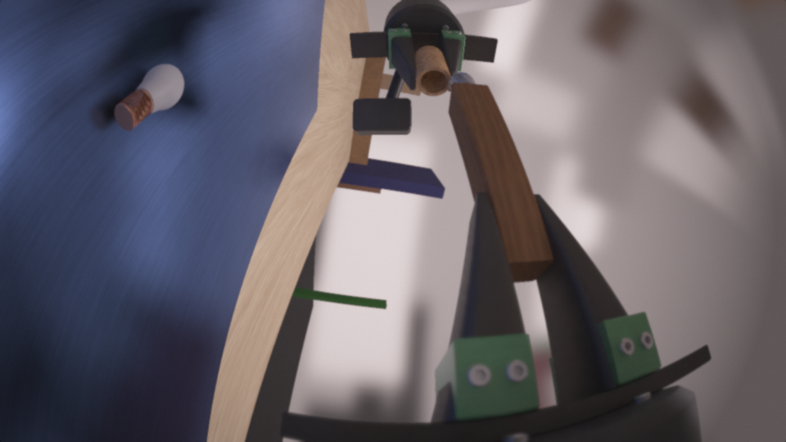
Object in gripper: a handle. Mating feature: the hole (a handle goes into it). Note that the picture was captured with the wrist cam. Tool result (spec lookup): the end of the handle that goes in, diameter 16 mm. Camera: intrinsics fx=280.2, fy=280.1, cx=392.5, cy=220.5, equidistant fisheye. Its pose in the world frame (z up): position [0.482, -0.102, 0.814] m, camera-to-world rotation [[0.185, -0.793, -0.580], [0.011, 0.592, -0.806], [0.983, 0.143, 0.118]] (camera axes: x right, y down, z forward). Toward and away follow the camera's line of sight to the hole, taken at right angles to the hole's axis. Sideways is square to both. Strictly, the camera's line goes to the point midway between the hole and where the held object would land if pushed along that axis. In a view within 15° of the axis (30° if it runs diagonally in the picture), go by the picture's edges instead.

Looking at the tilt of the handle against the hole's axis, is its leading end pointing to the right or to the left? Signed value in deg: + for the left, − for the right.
+1

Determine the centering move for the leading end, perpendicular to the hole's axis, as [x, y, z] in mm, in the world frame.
[-4.2, -0.9, -16.0]

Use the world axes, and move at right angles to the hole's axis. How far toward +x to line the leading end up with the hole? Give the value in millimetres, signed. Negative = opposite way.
-4.2

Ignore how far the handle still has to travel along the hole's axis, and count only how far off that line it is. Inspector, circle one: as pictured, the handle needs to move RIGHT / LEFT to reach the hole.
Left

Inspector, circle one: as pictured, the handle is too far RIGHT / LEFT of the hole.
Right

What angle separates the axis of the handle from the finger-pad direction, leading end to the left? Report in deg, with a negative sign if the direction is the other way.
+1

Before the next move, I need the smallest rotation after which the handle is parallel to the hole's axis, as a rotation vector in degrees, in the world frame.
[-1, 0, 0]

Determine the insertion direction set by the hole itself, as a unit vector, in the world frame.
[0.32, -0.95, -0.03]

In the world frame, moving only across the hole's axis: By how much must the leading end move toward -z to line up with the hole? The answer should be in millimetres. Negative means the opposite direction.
+16.0
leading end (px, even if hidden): [461, 82]
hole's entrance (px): [434, 81]
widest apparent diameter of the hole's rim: 27 px
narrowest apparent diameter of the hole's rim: 23 px
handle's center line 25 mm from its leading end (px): [469, 103]
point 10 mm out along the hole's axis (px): [435, 89]
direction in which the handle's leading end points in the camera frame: [0.00, -0.82, 0.57]
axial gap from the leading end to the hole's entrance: 0.9 mm
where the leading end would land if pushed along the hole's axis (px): [460, 82]
